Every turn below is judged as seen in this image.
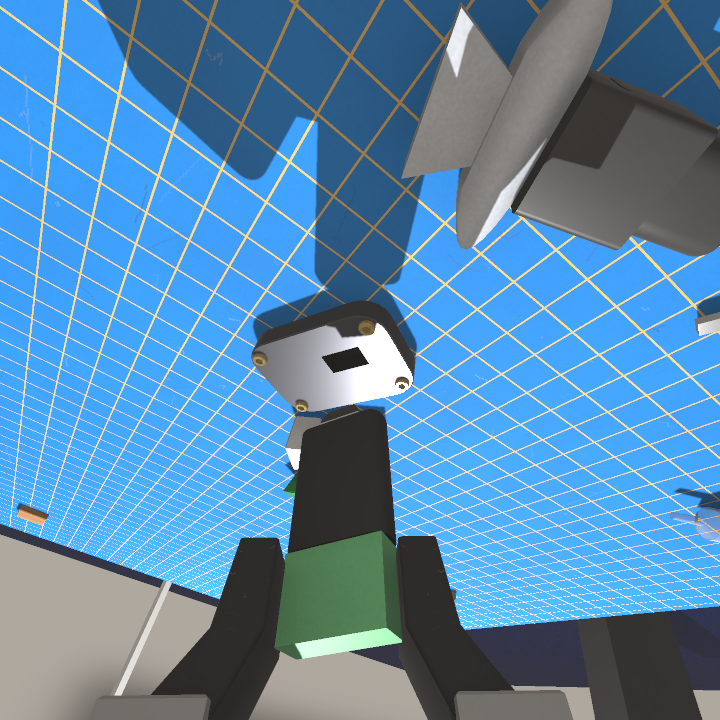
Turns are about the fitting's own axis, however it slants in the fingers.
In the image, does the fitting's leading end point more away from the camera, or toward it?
away
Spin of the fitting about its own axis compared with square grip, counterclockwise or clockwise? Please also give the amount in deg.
counterclockwise, 25 degrees
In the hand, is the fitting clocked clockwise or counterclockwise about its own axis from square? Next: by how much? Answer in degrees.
counterclockwise, 25 degrees
